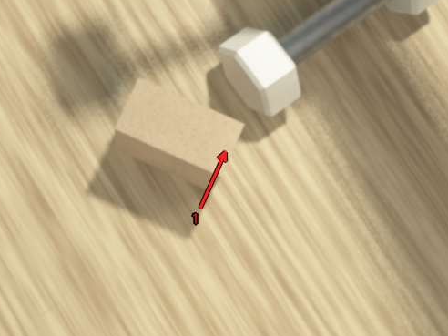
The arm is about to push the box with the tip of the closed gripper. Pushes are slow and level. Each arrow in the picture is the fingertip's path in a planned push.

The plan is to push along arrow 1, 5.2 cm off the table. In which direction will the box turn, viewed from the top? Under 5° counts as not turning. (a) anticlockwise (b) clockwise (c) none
a
